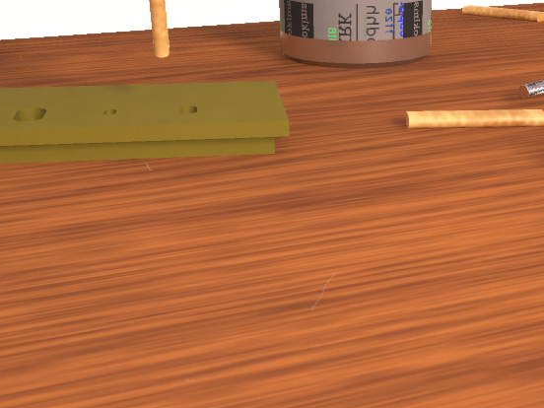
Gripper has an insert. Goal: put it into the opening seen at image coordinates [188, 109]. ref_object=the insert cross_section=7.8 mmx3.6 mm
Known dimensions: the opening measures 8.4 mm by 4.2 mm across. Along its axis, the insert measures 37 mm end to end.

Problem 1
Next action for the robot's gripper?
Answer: Tilt the insert's back end 16.7° further from the camera, pivoting on its tip. Move the insert 5.5 mm to the right and 5.3 mm nearer to the camera. Then push it straight in.
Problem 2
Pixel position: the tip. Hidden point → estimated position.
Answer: (161, 50)
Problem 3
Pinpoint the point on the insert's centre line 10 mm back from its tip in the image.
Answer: (158, 11)
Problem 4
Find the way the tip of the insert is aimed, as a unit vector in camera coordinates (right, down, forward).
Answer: [-0.05, 0.73, 0.68]
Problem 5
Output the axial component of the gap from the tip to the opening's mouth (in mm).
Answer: 13.7
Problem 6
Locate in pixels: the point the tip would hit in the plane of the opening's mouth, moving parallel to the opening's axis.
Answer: (166, 105)
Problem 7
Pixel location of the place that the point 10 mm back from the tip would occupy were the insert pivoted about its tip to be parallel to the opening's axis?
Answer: (158, 8)
